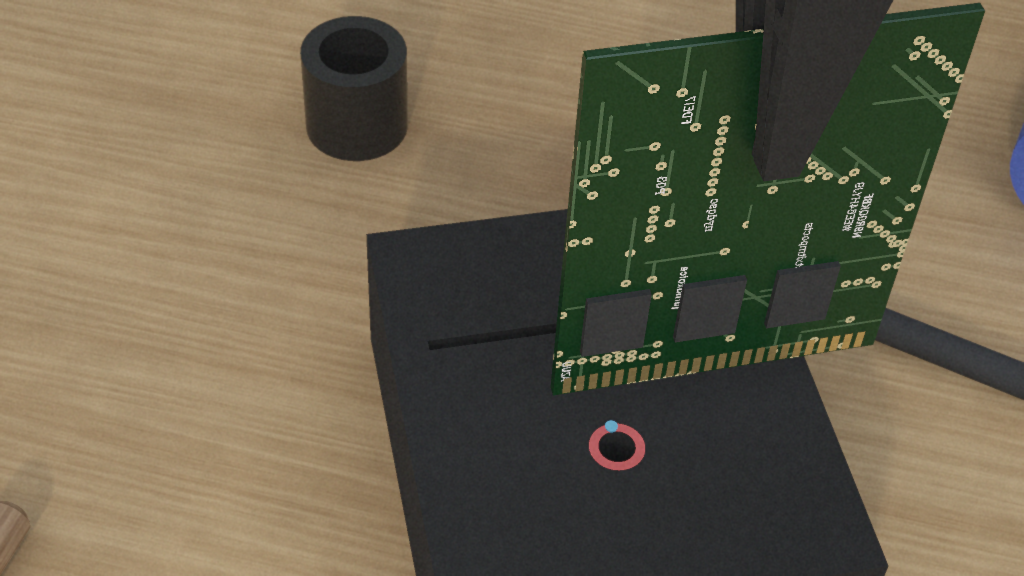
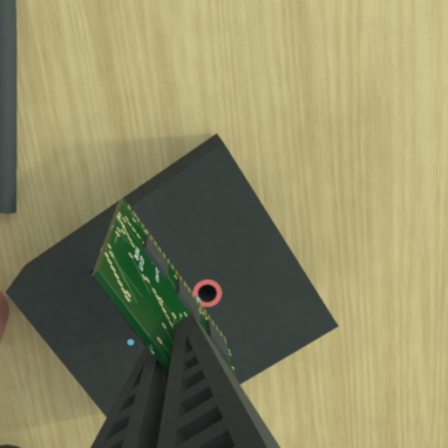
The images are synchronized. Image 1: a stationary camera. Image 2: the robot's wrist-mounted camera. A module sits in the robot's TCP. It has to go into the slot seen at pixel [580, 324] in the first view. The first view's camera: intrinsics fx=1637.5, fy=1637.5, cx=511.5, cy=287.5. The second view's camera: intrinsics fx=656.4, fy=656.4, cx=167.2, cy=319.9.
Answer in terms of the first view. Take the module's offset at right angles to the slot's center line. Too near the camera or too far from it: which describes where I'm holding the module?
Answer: Too near the camera.
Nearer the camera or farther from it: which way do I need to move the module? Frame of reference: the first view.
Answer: Farther from it.
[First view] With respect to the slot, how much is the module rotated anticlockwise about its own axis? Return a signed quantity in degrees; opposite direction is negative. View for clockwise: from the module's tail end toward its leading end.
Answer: +1
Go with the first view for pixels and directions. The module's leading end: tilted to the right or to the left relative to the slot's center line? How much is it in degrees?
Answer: 0°
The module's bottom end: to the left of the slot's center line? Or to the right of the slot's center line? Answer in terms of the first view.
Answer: Right
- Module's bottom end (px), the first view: (714, 366)
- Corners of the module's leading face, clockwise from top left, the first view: (554, 387), (865, 338), (869, 346), (556, 395)
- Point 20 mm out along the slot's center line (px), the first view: (590, 244)
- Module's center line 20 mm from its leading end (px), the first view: (732, 280)
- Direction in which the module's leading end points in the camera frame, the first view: [-0.04, 0.65, 0.76]
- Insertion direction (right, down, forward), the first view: [-0.04, 0.65, 0.76]
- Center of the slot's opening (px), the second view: (140, 335)
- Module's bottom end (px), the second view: (175, 273)
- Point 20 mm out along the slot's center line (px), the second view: (137, 362)
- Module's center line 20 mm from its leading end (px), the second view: (176, 297)
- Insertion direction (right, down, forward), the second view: [0.00, -0.36, 0.93]
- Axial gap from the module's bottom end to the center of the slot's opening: 15 mm
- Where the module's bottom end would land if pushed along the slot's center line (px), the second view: (175, 259)
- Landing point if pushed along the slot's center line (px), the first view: (701, 422)
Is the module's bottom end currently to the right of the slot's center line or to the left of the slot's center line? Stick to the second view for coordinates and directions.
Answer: Right
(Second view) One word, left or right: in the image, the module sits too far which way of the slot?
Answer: right
